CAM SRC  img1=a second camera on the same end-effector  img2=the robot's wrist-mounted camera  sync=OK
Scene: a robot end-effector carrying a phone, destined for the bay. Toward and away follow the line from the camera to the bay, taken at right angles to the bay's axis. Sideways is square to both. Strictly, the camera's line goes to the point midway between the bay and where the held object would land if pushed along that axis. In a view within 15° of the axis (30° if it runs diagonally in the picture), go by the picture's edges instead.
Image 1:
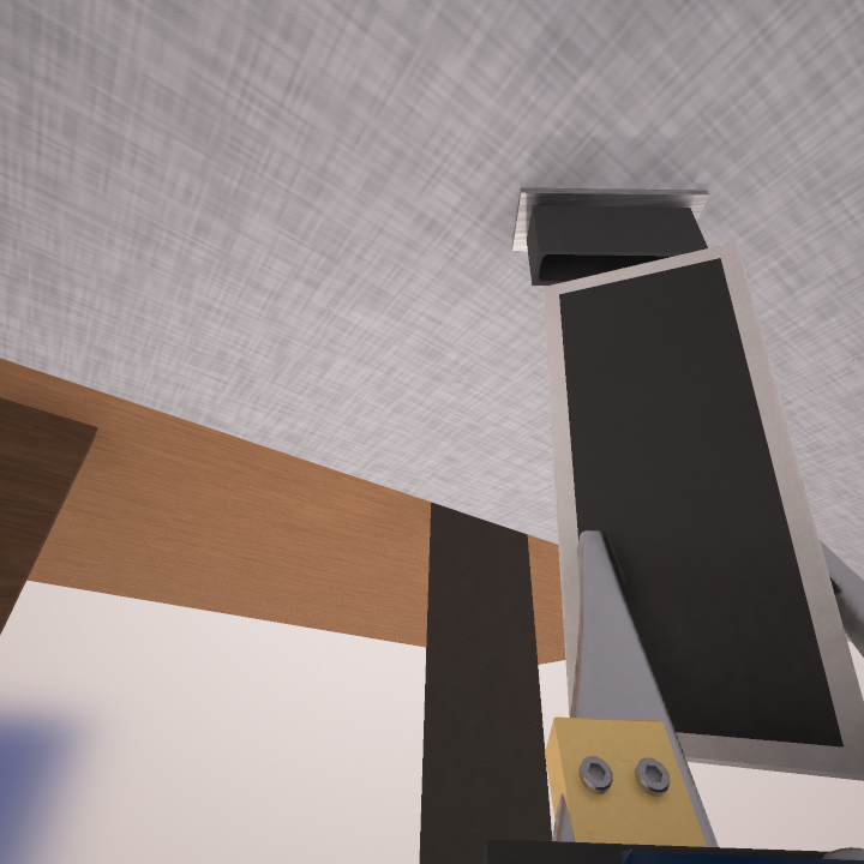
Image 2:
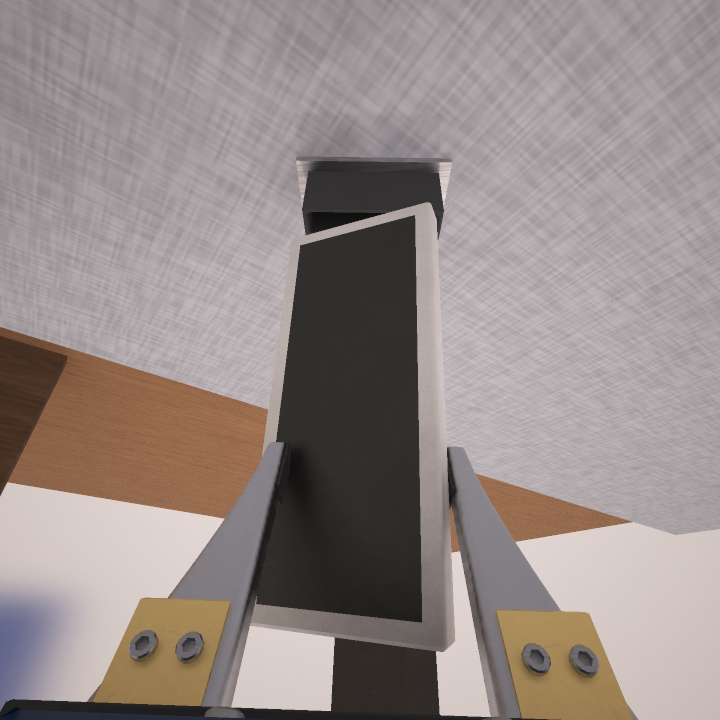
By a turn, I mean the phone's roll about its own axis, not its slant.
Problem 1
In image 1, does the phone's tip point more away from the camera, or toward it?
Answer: away
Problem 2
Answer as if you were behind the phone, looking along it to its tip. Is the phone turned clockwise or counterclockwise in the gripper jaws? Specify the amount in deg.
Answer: 23° counterclockwise
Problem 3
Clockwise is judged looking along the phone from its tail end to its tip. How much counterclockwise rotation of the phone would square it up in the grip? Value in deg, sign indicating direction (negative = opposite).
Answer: -23
